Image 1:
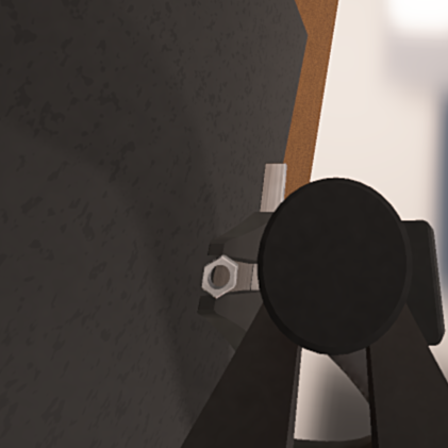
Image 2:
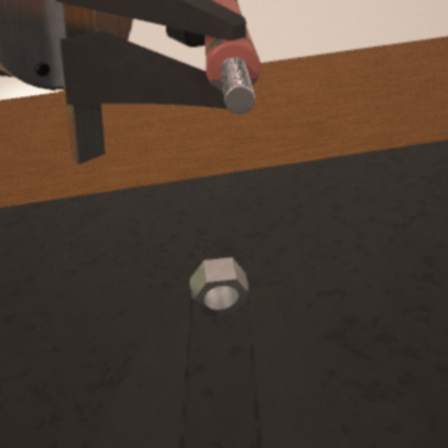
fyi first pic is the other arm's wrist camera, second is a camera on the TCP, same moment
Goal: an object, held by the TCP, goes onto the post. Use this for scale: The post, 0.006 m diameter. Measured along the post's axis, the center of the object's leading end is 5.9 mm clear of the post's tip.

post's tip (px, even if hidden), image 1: x=335, y=260
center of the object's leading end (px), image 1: x=218, y=276
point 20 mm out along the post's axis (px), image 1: x=335, y=260
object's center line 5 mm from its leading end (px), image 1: x=221, y=274
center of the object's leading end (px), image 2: x=217, y=274
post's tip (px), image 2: x=240, y=100
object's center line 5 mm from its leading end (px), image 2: x=221, y=297
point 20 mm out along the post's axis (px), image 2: x=250, y=153
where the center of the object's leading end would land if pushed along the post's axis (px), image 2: x=216, y=253
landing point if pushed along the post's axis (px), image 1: x=213, y=277

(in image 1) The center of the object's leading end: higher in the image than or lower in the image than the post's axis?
lower

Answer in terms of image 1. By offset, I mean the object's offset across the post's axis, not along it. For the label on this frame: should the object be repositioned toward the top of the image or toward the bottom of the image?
Top

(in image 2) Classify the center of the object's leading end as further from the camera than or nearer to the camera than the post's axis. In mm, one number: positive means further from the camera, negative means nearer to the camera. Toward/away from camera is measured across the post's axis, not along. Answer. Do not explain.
+34.4

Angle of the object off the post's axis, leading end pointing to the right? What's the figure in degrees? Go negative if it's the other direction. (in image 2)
-5.2
